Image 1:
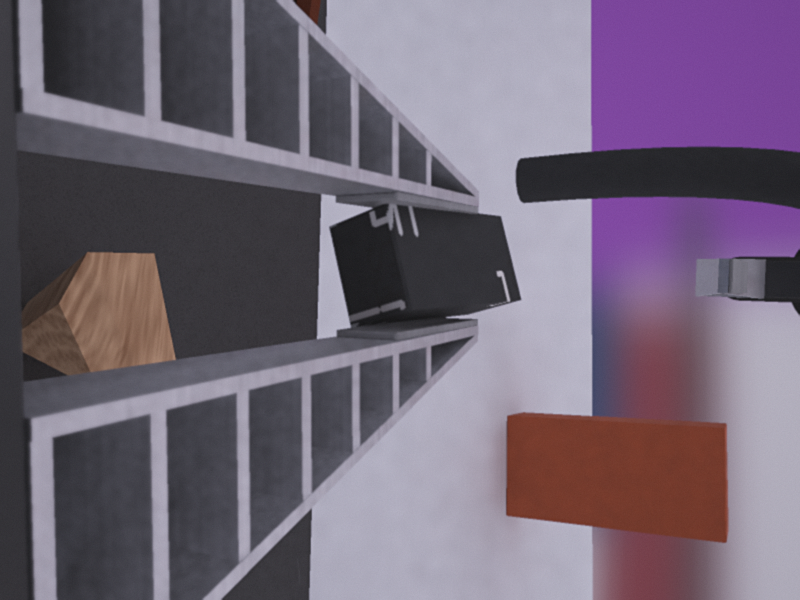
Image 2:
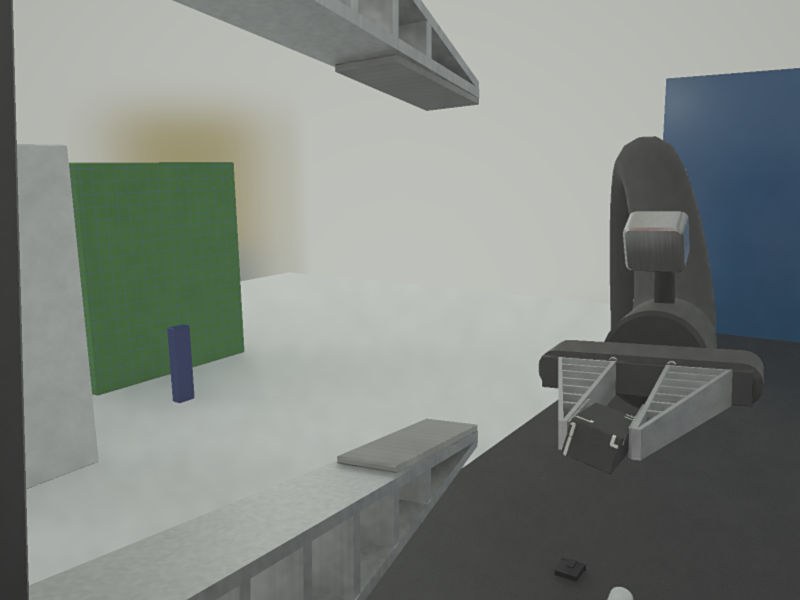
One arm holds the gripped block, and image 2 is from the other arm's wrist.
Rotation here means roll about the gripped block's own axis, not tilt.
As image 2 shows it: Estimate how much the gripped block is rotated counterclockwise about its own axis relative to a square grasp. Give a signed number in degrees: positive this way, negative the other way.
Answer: -16
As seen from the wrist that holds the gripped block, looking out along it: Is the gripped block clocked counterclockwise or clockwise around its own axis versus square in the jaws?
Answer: Counterclockwise
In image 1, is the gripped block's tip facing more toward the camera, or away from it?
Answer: Away
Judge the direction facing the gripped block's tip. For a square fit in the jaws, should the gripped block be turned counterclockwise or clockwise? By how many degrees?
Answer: 16° counterclockwise
